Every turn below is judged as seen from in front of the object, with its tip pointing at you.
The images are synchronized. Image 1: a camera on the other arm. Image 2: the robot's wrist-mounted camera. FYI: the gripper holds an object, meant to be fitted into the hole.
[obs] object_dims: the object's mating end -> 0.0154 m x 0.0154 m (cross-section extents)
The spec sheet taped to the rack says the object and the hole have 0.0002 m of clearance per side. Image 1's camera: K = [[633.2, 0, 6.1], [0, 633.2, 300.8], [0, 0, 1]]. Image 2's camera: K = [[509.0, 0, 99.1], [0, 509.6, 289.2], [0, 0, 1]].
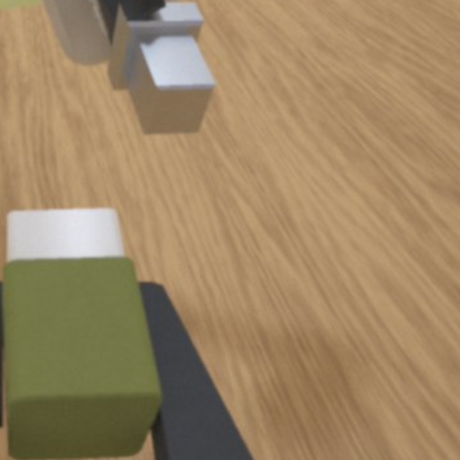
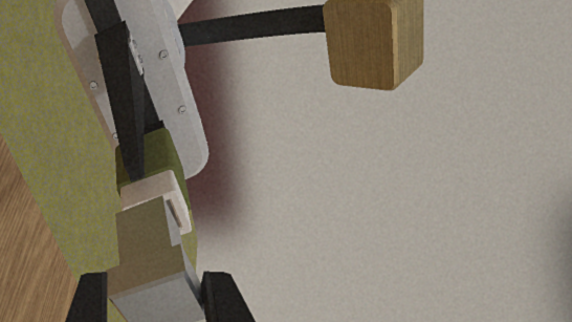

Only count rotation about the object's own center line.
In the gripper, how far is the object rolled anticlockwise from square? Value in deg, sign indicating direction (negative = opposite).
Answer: -25
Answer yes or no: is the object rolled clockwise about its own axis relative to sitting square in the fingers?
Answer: Yes
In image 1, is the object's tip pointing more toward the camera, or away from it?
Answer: Toward
